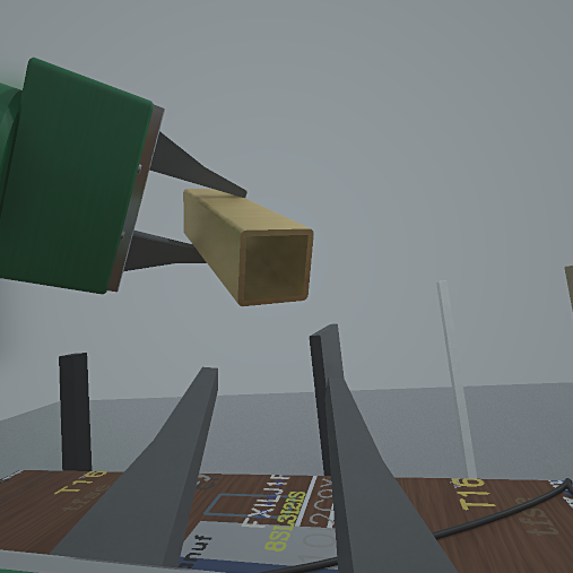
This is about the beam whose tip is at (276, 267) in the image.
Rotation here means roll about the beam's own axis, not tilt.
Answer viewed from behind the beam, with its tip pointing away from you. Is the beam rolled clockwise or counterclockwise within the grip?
clockwise
